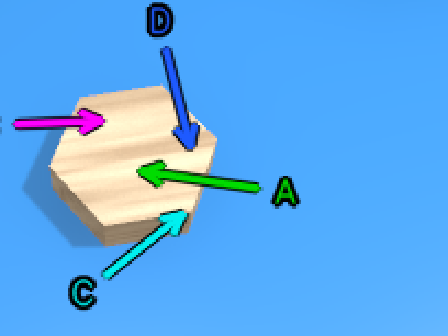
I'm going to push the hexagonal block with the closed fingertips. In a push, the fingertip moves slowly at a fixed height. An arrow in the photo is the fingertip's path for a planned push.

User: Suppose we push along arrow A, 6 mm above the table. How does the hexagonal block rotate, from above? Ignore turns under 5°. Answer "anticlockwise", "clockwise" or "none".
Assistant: none
